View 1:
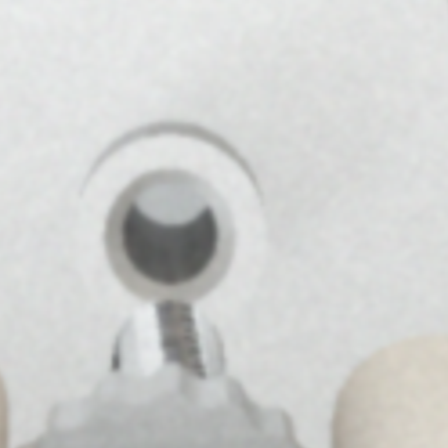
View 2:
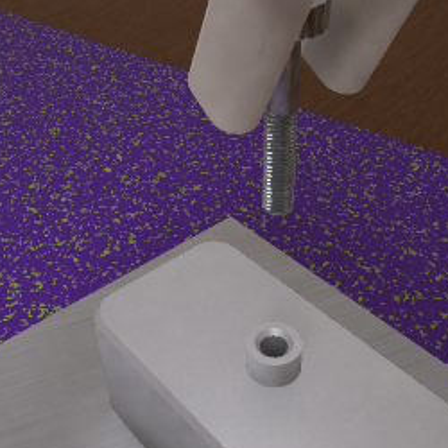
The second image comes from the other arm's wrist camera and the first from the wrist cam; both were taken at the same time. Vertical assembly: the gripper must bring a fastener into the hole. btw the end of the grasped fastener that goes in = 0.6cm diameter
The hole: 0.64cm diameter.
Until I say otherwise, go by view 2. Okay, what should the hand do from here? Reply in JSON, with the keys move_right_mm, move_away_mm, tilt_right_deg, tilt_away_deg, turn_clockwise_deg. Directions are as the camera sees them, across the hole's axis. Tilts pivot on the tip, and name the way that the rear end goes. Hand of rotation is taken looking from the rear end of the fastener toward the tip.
{"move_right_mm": 0.0, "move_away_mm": -0.1, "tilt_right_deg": 0, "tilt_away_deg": 0, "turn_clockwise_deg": 0}
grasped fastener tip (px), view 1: (168, 356)
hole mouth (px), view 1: (170, 237)
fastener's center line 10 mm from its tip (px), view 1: (167, 399)
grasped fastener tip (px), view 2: (277, 207)
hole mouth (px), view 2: (274, 342)
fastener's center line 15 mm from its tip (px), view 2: (280, 140)
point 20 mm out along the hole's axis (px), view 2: (275, 277)
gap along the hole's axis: 38.0 mm
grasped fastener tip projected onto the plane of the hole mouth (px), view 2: (274, 342)
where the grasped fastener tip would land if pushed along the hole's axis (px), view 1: (171, 235)
